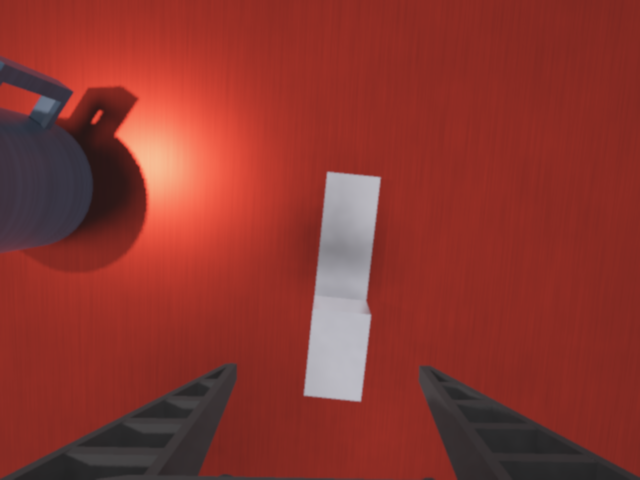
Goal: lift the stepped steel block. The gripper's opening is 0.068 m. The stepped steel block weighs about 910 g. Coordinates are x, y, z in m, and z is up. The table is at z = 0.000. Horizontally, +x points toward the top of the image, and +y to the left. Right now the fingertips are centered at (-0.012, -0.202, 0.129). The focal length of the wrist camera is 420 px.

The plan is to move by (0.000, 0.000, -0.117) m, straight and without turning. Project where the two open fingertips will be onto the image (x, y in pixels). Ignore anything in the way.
(275, 295) and (380, 296)

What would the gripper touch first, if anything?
Nothing

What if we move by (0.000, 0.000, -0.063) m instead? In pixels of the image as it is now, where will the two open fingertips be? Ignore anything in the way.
(262, 320) and (393, 322)

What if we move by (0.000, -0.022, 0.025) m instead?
(288, 405) and (506, 408)

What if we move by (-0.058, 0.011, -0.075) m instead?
(247, 414) and (367, 415)

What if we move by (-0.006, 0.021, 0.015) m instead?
(167, 405) and (365, 407)
